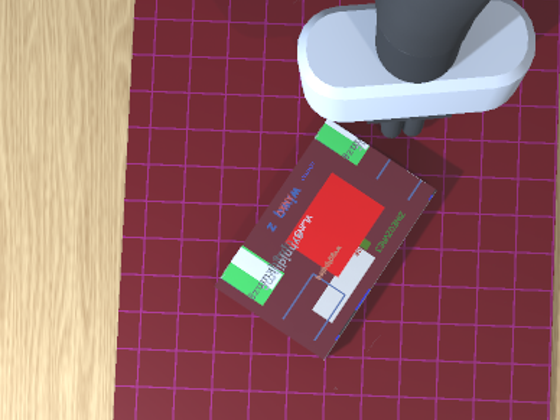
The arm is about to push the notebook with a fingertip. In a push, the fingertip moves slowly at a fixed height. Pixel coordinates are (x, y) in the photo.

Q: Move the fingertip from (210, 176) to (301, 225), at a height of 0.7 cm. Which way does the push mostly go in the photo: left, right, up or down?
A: right

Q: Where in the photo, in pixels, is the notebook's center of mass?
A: (325, 239)

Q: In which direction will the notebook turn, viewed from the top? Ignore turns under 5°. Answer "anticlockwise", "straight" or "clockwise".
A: straight
